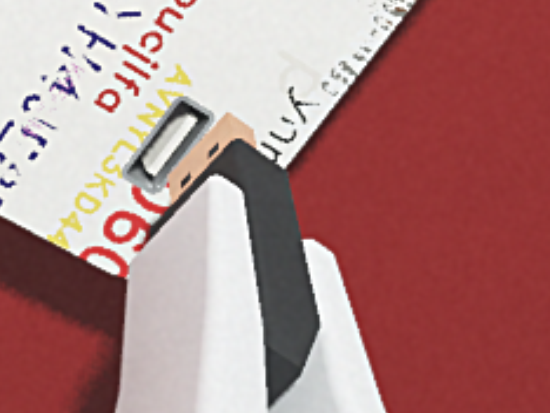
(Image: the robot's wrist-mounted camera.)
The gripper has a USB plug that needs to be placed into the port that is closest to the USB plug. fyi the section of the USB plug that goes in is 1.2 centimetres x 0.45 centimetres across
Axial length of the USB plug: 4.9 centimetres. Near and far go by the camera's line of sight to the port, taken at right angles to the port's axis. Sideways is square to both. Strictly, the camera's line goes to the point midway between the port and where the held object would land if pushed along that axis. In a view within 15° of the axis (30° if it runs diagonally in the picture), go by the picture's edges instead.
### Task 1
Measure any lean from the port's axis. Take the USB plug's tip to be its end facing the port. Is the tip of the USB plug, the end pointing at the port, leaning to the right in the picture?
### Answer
Yes
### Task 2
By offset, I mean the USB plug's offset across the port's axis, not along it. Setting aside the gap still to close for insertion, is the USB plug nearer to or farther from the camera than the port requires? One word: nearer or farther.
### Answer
nearer
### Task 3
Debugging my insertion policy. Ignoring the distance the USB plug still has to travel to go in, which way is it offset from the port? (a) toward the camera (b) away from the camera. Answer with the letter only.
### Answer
a
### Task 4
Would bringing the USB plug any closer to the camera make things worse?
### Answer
Yes
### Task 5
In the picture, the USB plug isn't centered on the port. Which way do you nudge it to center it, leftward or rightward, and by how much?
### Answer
Leftward, 4.4 mm
